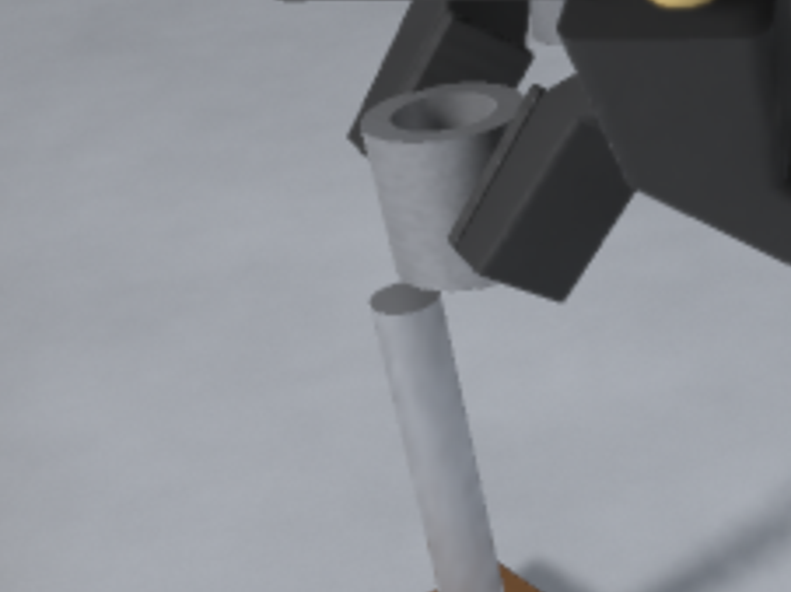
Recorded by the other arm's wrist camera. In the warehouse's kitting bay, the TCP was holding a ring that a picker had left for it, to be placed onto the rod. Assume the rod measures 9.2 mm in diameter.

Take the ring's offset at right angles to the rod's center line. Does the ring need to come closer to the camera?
Yes.
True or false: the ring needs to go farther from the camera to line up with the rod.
False
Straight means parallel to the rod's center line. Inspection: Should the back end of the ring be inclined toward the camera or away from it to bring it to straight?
The back end should be inclined 2° toward the camera.
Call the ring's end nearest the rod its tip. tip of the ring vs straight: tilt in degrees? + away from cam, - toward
-2°
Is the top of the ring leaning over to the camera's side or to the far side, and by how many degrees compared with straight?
To the far side, 2 degrees.
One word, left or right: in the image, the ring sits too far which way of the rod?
right
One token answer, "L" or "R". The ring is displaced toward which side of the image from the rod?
R
